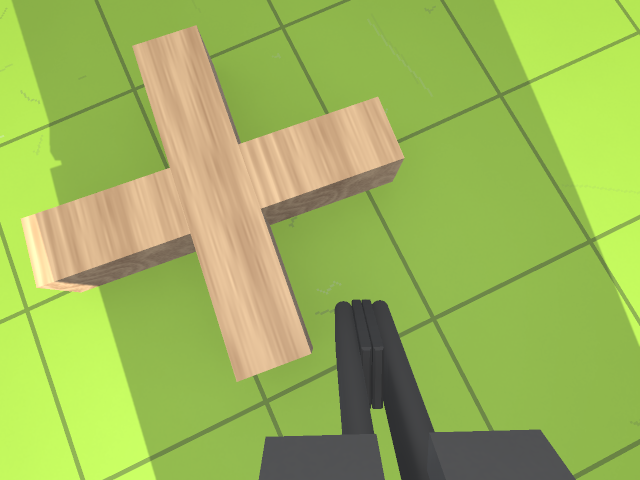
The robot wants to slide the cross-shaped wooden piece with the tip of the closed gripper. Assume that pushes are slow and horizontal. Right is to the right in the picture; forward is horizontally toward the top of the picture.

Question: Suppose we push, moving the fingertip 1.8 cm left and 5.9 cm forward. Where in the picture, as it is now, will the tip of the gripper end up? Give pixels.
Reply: (296, 117)

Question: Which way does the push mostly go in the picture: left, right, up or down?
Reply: up

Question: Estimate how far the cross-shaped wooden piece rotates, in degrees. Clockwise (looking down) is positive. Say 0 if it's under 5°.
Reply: -31
